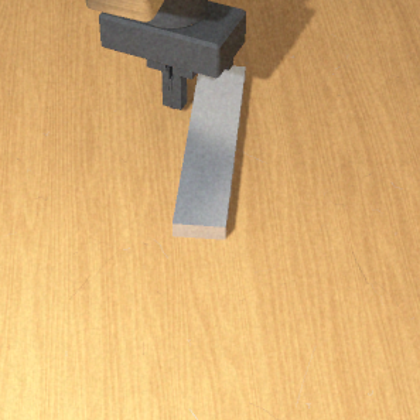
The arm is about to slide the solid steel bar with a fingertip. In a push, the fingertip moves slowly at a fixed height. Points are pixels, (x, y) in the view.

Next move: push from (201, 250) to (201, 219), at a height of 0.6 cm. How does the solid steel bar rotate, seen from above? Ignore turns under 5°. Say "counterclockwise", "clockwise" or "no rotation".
no rotation
